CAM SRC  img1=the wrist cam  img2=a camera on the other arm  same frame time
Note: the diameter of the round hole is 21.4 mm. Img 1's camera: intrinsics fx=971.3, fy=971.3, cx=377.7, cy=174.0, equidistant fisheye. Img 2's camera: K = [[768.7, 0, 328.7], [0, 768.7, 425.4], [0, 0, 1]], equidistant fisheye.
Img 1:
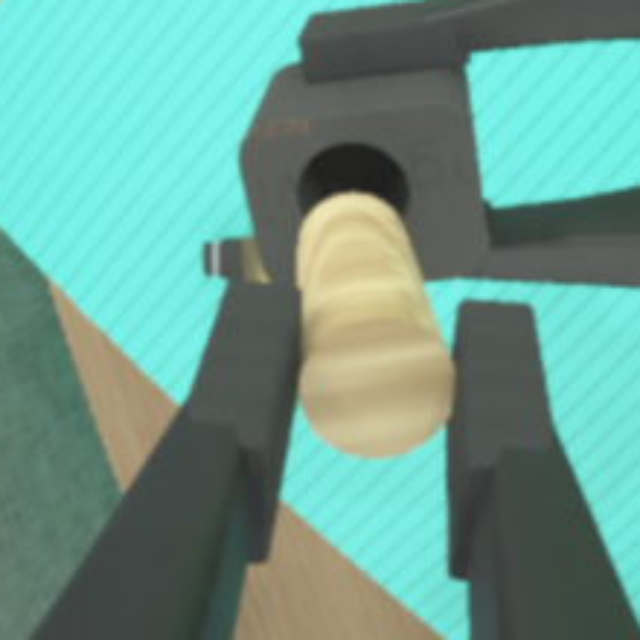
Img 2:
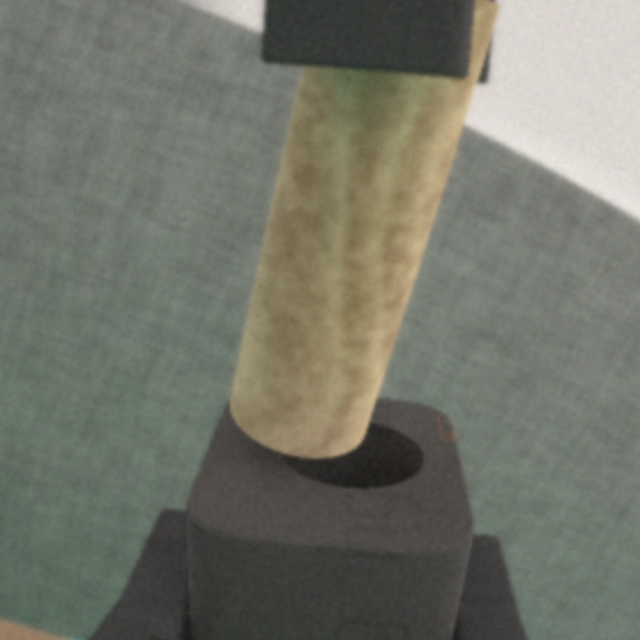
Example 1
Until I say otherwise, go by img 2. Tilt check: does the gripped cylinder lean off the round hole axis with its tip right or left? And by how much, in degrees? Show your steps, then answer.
Tip at (298, 413)
30 mm back along its center line: (348, 224)
If it were straight, that would be at (310, 209)
The difference has a component of 39.6 px right
At about 7.71 px/mm, that's 39.6 / 7.71 = 5.1 mm
Its tail end leans asin(5.1 / 30) = 10° that way, so its tip points left
Answer: Left, 10°
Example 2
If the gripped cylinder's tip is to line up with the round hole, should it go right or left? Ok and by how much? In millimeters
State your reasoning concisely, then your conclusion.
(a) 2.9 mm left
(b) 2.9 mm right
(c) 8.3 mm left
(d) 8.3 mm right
Tip at (298, 413), round hole at (352, 451)
Gap along the axis ≈ 4.9 mm
Pushed straight in, it lands at (296, 443)
Its miss has a component of 56.2 px left
Scale that way ≈ 6.75 px/mm
Offset = 56.2 / 6.75 = 8.3 mm
Answer: d
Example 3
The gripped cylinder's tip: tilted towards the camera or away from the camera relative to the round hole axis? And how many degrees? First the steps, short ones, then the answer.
If it were straight, the gripped cylinder would be seen about 65° from end-on
It's seen about 56° from end-on
Its tail end leans 65 - 56 = 9° towards the camera, so its tip points away from the camera
Answer: Away, 9°
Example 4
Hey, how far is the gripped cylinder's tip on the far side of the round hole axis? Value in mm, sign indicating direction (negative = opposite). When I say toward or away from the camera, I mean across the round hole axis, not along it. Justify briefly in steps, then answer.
Img 2: tip at (298, 413), round hole at (352, 451)
Img 1: tip at (352, 246), round hole at (353, 194)
Let g be the gap along the axis, d the offset away from img 2's camera, and s the offset to the right in img 2
s ≈ -8.3 mm
In img 2 it looks 4.8 mm out along the axis: 0.88 g + 0.47 d + 0.02 s = 4.8
In img 1 it looks 1.4 mm across the axis (right is positive): -0.95 d - 0.31 s = 1.4
Solving: g = 5.0 mm, d = 1.2 mm
Answer: 1.2
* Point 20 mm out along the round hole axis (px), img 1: (345, 245)
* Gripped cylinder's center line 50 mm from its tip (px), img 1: (371, 353)
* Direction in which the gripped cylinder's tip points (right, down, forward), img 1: [-0.08, -0.23, 0.97]
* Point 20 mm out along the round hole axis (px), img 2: (364, 322)
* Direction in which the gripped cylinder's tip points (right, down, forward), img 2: [-0.23, 0.79, 0.56]
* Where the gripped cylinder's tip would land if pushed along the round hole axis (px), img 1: (354, 234)
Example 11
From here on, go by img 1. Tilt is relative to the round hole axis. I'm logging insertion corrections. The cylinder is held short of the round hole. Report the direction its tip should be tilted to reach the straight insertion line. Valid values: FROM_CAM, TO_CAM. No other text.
TO_CAM
